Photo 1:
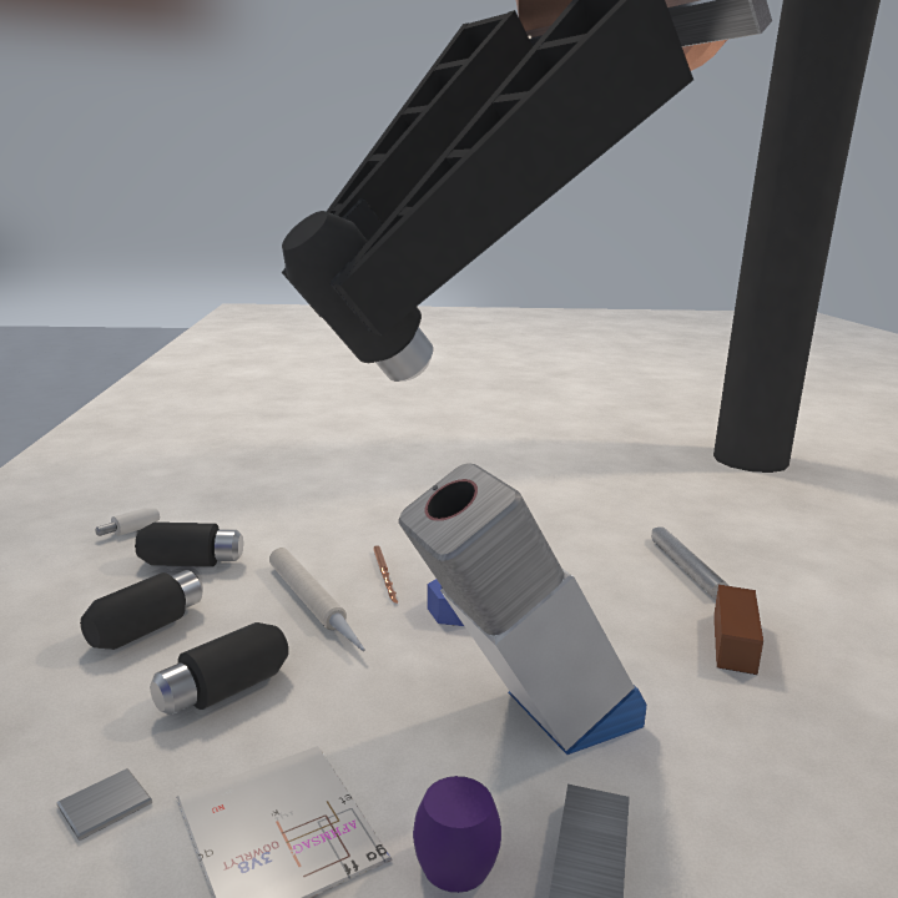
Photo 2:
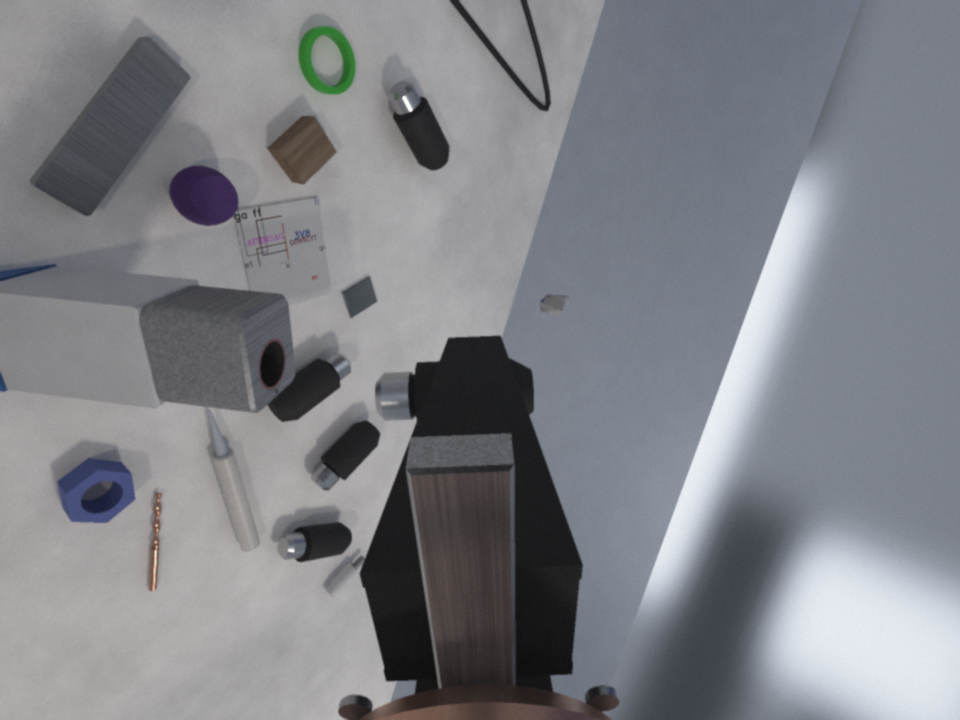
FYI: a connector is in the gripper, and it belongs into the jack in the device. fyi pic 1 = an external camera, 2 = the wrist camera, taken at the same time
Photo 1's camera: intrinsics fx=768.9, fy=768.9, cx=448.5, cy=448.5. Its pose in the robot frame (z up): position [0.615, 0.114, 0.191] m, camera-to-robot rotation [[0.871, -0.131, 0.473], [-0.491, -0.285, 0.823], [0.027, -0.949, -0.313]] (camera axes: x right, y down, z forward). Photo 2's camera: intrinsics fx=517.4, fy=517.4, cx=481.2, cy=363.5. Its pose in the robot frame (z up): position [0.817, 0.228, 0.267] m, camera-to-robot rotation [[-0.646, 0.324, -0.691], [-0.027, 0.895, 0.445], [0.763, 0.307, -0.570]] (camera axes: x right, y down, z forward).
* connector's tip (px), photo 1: (414, 366)
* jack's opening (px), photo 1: (451, 499)
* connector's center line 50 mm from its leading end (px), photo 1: (311, 238)
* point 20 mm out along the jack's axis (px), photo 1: (422, 454)
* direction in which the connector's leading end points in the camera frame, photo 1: [0.52, 0.61, 0.60]
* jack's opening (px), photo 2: (272, 364)
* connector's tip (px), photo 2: (378, 396)
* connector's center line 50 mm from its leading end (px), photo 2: (523, 391)
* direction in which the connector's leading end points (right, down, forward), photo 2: [-1.00, 0.04, 0.00]
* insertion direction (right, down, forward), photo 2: [-0.99, -0.11, 0.11]
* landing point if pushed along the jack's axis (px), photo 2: (255, 382)
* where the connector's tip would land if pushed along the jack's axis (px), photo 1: (478, 475)
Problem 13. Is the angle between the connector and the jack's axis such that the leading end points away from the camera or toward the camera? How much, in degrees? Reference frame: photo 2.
toward, 6 deg
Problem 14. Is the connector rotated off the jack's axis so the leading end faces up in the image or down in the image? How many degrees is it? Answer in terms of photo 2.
down, 9 deg
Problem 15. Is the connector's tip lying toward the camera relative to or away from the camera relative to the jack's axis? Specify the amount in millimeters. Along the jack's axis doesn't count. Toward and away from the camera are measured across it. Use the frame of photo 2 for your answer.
toward, 10.3 mm
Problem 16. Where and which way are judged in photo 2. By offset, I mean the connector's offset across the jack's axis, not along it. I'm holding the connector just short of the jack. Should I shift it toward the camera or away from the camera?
I should shift it away from the camera.
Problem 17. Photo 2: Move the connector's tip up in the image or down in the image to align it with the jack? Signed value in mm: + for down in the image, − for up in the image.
-7.3
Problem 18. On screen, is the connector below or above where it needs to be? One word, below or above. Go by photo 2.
below
